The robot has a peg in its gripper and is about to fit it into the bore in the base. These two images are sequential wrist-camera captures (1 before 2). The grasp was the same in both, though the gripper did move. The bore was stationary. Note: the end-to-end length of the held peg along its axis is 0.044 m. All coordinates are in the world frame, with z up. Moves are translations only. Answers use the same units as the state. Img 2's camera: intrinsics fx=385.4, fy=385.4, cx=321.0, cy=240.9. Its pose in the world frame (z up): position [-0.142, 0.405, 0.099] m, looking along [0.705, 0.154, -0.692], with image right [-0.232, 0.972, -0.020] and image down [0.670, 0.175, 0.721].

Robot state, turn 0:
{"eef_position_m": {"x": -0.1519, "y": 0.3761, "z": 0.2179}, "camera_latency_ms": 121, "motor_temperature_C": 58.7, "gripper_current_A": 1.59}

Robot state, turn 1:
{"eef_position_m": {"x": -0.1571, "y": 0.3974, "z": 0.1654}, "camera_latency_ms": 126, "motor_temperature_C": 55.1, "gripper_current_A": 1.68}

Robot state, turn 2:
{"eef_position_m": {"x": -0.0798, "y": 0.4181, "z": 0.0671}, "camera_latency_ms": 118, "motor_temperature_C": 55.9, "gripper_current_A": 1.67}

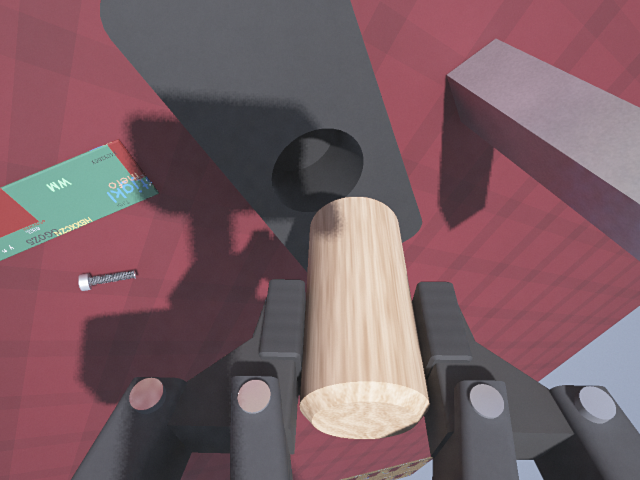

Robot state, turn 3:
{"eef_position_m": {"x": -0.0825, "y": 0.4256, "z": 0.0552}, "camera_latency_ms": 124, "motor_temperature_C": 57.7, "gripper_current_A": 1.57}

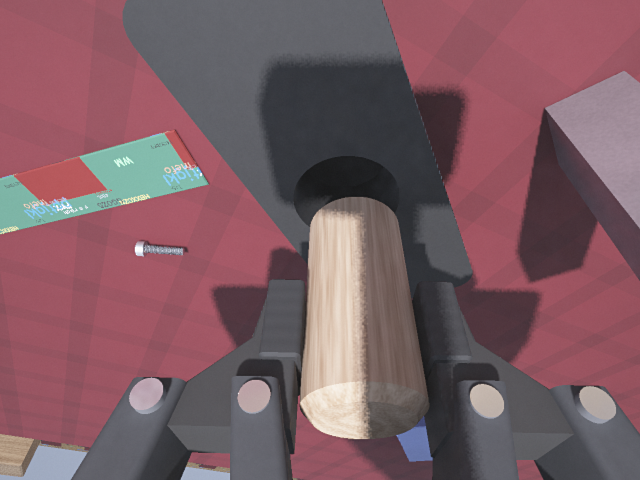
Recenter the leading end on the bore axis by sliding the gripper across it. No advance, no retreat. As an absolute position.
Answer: {"x": -0.0839, "y": 0.4235, "z": 0.0552}
